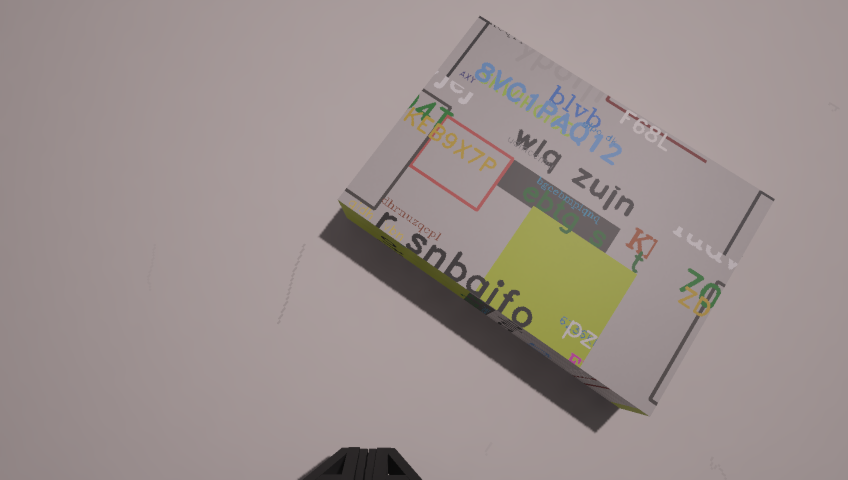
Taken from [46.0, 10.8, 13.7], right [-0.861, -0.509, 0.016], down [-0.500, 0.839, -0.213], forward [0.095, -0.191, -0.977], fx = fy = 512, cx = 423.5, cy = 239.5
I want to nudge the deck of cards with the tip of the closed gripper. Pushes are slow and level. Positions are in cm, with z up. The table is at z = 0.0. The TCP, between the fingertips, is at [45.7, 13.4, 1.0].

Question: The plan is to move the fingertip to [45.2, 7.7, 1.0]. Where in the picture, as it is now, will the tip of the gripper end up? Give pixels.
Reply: [505, 262]

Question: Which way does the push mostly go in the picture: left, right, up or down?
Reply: up

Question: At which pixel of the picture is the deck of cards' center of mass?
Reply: [548, 209]

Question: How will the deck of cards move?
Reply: It slides along with almost no turn.

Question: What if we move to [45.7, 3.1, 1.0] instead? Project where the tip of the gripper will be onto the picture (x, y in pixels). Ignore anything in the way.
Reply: [568, 108]

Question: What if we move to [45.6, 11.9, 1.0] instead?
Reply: [402, 403]
